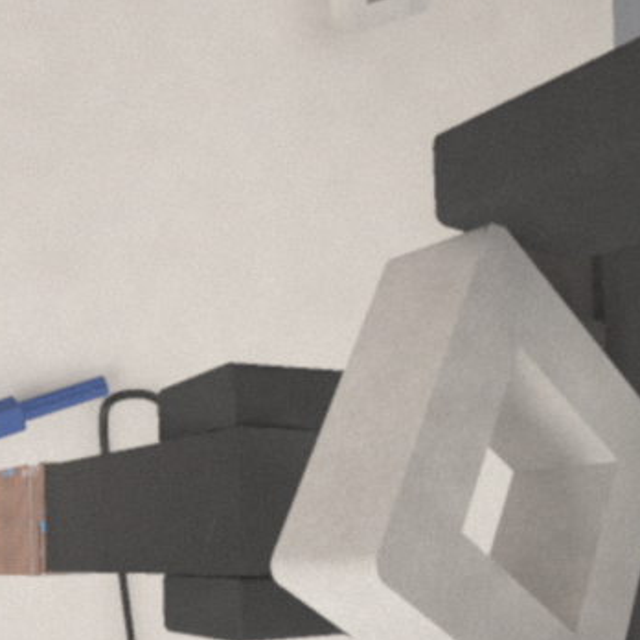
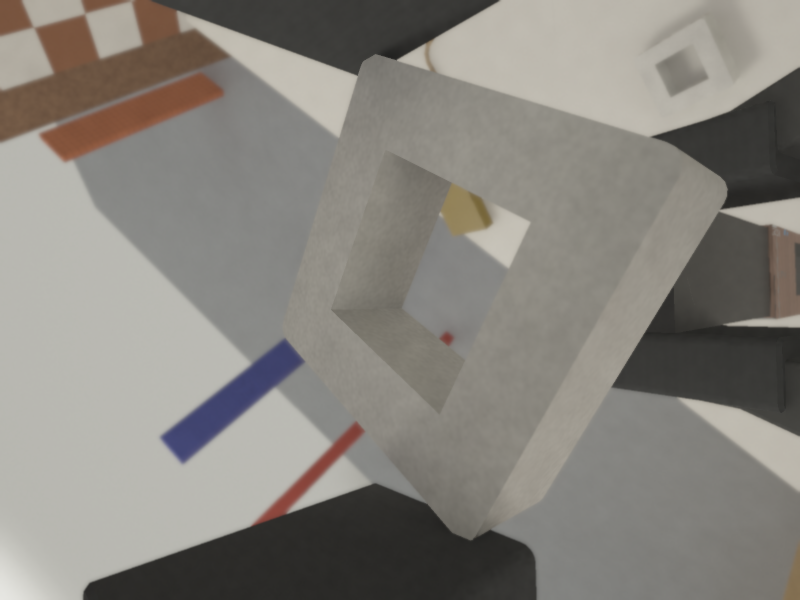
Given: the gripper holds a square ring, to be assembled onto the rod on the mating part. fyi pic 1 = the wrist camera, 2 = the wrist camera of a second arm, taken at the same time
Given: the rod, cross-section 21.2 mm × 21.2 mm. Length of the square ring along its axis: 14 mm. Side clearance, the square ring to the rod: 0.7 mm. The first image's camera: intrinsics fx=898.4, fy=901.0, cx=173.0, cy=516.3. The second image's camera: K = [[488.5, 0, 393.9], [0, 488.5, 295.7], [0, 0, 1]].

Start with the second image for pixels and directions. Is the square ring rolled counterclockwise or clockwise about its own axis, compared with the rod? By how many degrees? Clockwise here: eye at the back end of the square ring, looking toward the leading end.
31° clockwise
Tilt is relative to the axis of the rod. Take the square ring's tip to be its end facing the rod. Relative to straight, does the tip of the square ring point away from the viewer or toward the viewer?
away
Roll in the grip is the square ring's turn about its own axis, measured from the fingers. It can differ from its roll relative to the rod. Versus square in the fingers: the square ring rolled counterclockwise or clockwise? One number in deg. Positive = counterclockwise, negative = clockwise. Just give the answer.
-31
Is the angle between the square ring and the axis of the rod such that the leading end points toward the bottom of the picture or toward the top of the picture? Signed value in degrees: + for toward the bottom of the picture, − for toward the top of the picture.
1
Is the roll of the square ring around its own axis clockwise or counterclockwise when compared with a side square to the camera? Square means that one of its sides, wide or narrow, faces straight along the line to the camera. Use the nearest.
clockwise
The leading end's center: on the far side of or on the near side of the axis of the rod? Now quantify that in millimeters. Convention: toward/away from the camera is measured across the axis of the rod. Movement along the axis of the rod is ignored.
3.1 mm to the far side
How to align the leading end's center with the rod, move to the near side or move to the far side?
near side
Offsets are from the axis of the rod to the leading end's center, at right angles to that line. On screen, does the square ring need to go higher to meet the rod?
Yes
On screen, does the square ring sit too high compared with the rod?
No
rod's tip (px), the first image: (297, 501)
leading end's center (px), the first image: (440, 501)
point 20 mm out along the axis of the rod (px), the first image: (401, 492)
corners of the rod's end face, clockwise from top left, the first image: (238, 426), (345, 433), (350, 570), (243, 575)
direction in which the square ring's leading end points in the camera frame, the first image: [-0.60, 0.06, 0.80]
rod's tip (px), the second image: (604, 268)
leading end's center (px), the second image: (482, 277)
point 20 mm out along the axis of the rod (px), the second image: (539, 265)
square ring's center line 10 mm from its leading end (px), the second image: (433, 275)
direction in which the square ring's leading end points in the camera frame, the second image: [0.72, 0.00, 0.69]
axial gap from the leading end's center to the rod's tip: 28.9 mm
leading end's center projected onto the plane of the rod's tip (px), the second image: (586, 279)
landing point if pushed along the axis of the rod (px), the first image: (280, 512)
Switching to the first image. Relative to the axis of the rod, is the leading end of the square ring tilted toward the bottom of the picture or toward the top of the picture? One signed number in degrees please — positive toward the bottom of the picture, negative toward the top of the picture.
1
